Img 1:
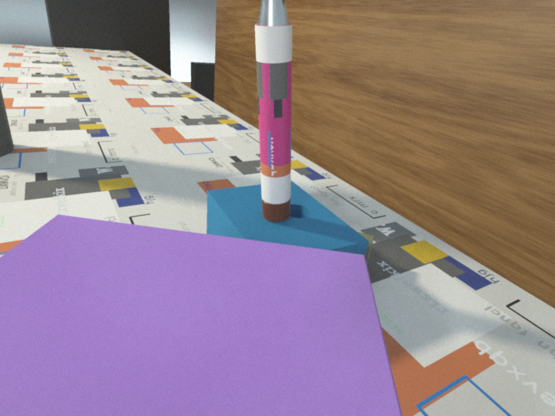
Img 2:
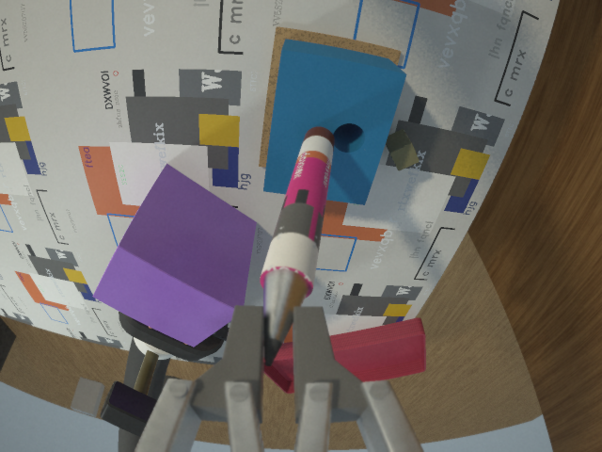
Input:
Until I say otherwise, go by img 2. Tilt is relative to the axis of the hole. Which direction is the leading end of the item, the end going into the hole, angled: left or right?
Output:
right
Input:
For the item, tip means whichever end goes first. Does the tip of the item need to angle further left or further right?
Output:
Further left
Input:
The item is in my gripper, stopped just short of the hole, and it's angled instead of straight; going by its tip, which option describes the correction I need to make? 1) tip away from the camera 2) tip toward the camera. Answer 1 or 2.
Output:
2
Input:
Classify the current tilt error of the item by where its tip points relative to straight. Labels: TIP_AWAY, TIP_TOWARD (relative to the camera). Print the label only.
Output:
TIP_AWAY
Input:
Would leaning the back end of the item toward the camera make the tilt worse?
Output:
Yes
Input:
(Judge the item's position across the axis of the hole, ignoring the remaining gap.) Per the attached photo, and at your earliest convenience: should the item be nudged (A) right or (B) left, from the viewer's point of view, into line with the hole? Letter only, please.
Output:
A
